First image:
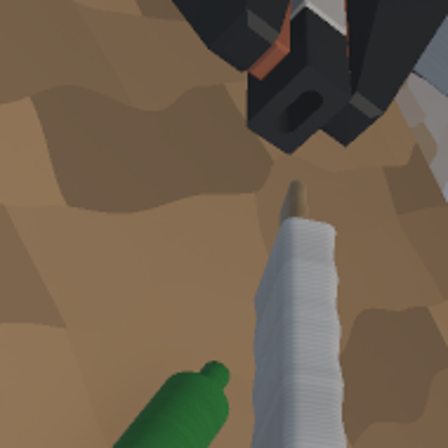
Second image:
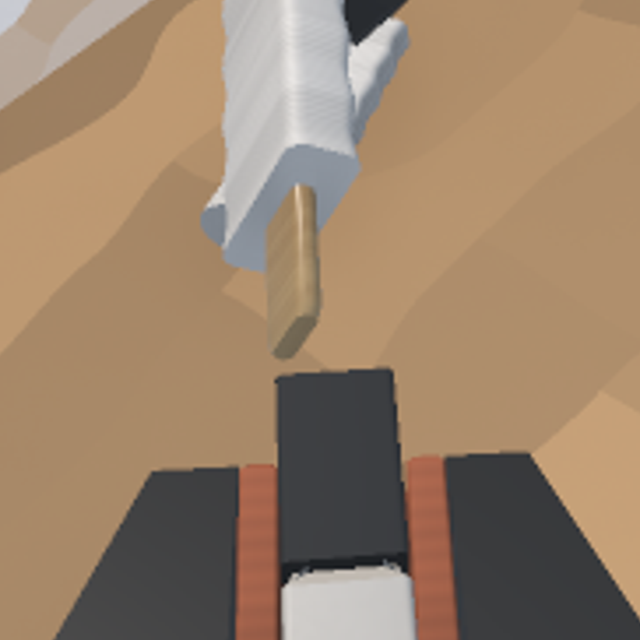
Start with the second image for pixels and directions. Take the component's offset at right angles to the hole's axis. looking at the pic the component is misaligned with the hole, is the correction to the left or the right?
to the right

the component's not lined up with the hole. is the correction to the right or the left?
to the right

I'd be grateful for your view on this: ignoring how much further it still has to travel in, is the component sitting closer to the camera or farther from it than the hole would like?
farther

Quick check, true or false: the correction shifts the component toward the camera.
True

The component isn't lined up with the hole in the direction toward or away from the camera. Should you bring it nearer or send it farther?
Nearer
